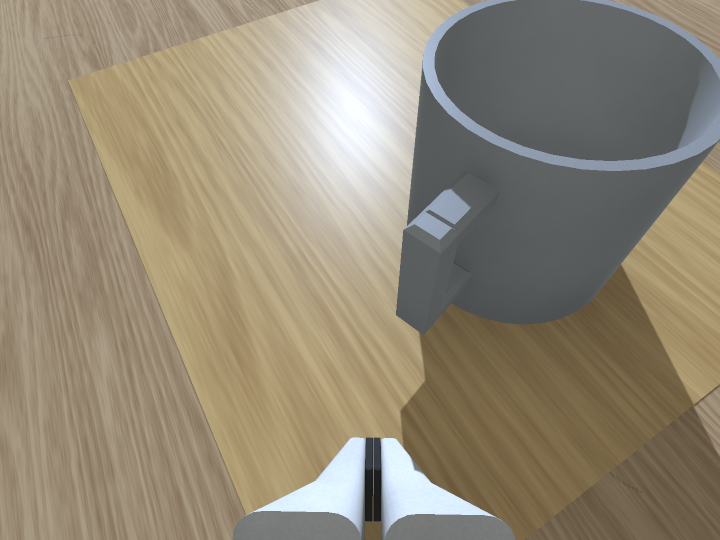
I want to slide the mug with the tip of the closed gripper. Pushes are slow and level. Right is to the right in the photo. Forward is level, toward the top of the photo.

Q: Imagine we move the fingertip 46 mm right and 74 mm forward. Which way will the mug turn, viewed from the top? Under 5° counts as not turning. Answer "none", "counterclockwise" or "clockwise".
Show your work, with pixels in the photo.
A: The push goes from [373, 461] to [482, 265].
In the photo, it goes mostly up.
The center of mass is at [518, 190]. Projected to the push's height, it's at [502, 233].
The push's line passes through the center of mass.
Pushing up, through the center of mass, slides it with almost no turn.
Answer: none
